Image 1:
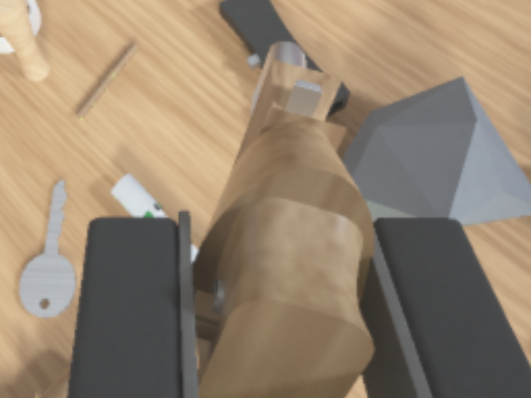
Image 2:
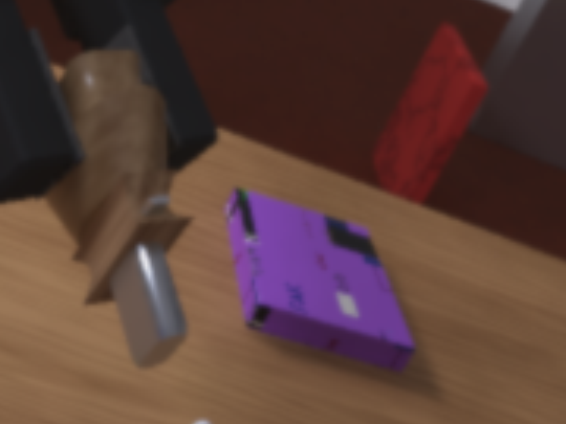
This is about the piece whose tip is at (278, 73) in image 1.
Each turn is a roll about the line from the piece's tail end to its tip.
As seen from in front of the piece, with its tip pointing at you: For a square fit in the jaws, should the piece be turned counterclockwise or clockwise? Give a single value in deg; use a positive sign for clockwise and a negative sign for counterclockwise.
12
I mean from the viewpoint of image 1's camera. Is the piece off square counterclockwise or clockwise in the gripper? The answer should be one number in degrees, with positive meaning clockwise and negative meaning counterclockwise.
12
